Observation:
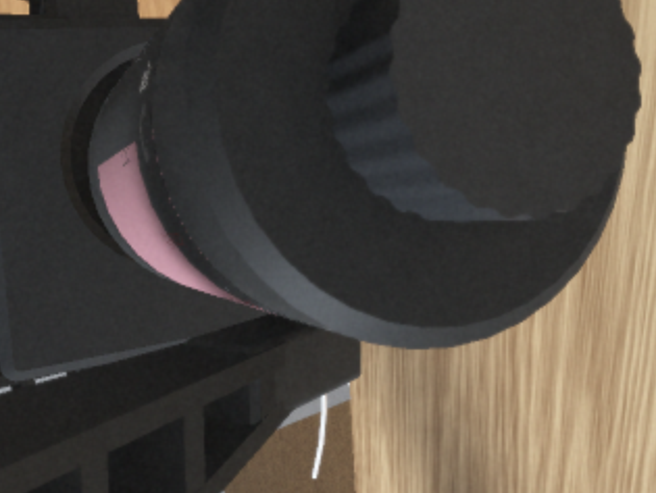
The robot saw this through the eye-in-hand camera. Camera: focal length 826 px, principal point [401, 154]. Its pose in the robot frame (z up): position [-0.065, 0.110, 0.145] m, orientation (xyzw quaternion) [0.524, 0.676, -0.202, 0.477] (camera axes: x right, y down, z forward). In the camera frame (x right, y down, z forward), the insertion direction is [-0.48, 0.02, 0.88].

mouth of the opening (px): [185, 153]
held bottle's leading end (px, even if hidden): [217, 164]
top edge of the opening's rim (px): [186, 47]
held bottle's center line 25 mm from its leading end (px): [256, 152]
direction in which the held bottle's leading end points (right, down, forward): [-0.43, 0.08, 0.90]
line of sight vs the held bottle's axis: 14°
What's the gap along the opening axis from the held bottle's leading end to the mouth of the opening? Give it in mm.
Hard to tell when looking along the axis: probably 15 to 34 mm. A look from the side would settle it.
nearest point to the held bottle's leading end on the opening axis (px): [227, 149]
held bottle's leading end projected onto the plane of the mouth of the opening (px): [176, 165]
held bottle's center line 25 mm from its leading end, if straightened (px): [265, 162]
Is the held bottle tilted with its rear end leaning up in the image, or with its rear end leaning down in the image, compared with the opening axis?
up
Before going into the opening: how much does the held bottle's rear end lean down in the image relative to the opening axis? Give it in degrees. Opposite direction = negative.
-3
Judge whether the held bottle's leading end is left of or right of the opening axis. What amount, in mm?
2 mm left
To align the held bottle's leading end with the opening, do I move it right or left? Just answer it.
right
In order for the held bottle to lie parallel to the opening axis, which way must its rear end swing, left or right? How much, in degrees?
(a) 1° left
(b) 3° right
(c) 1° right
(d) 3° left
b
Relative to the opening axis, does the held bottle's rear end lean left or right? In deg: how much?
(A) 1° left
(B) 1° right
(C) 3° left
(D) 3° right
C
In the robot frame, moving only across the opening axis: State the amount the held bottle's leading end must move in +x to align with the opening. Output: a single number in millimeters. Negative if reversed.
-2
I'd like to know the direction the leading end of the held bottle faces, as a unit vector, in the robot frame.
[0.46, -0.89, -0.03]
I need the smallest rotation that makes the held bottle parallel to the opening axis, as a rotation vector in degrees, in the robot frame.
[-2, -1, -4]
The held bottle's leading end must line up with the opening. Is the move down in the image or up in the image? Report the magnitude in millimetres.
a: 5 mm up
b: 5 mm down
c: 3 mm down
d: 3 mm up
d
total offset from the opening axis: 3 mm
